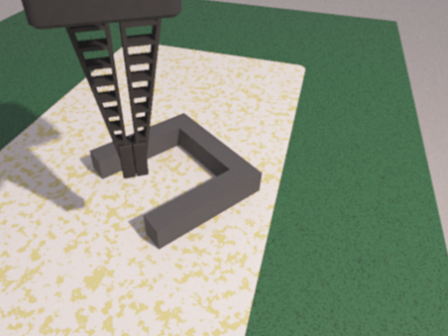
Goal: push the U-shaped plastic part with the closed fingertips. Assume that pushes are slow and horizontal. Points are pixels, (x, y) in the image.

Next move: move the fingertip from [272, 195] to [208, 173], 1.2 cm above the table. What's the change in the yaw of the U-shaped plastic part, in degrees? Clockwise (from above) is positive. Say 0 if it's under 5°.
0
